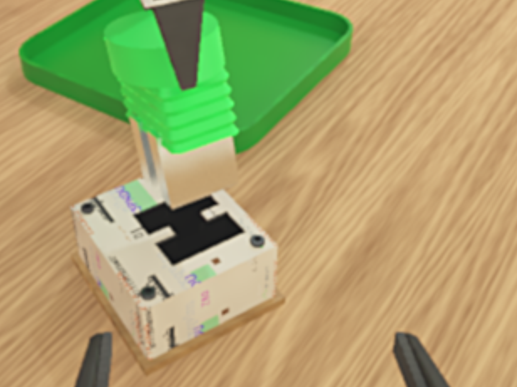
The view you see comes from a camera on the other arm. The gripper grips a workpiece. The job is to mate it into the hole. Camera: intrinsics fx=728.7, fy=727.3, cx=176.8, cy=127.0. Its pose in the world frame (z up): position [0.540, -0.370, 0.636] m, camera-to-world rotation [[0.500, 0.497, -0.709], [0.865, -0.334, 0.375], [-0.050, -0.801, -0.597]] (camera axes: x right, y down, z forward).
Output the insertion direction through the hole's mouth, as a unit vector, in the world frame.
[0.00, 0.00, -1.00]
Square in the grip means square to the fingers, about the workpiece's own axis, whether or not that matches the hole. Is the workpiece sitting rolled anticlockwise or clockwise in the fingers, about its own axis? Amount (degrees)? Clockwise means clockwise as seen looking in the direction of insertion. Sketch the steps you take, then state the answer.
Across its tip, its midline runs from (159, 194) to (221, 171)
Square in the fingers, that would run from (157, 191) to (224, 175)
So it's rolled about 14° anticlockwise
Answer: 14° anticlockwise
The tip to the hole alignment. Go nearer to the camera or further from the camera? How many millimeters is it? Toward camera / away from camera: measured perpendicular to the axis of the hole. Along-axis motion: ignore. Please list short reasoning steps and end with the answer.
Tip at (190, 183), hole at (188, 223)
Gap along the axis ≈ 20.2 mm
Pushed straight in, it lands at (192, 221)
Its miss has a component of 1.9 px further from the camera
Scale that way ≈ 1.75 px/mm
Offset = 1.9 / 1.75 = 1.1 mm
Answer: 1.1 mm nearer
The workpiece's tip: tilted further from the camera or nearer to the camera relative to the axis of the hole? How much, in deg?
14° nearer
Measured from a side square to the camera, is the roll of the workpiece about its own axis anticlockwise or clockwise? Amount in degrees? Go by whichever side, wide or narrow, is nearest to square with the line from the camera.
19° anticlockwise
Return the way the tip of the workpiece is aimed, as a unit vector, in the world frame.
[0.27, 0.00, -0.96]
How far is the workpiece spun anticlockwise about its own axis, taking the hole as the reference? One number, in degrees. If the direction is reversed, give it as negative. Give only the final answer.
-5
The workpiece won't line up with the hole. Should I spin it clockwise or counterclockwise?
Spin it 5° counterclockwise.
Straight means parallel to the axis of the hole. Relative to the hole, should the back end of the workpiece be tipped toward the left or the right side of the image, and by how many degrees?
Toward the right side, 8 degrees
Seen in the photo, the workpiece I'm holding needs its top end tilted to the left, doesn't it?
No
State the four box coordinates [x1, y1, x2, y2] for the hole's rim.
[136, 189, 241, 261]
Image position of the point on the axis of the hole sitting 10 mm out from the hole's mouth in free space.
(186, 204)
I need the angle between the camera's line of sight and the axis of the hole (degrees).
46
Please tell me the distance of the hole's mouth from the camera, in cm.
29.4 cm
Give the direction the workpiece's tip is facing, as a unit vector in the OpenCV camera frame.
[0.19, 0.90, 0.38]
